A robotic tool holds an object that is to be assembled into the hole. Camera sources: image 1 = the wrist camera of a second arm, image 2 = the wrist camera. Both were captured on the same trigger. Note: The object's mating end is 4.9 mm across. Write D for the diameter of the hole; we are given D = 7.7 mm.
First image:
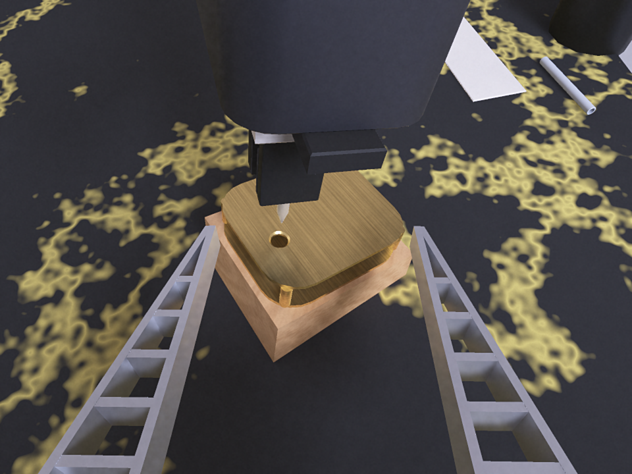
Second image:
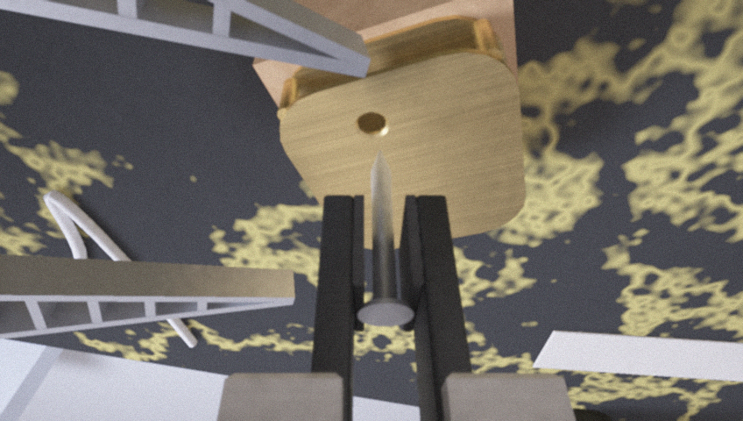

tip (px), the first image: (281, 222)
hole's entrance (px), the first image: (279, 239)
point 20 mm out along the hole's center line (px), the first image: (282, 208)
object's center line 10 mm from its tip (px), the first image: (283, 206)
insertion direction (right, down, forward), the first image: [-0.13, 0.61, 0.78]
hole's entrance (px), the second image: (372, 125)
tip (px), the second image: (380, 151)
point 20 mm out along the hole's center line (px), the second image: (372, 181)
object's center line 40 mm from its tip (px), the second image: (384, 292)
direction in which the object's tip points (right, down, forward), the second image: [0.00, -0.78, 0.62]
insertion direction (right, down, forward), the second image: [0.00, -0.78, 0.62]
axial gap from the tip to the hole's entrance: 9.0 mm
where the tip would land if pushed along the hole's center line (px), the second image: (379, 127)
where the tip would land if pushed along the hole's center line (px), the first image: (280, 235)
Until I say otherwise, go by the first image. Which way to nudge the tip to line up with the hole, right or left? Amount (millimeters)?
left, 0.1 mm
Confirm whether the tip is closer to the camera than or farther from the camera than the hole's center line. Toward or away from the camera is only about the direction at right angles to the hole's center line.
farther
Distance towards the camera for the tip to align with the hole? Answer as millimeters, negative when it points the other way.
+2.2
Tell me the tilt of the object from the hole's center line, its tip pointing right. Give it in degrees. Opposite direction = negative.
0
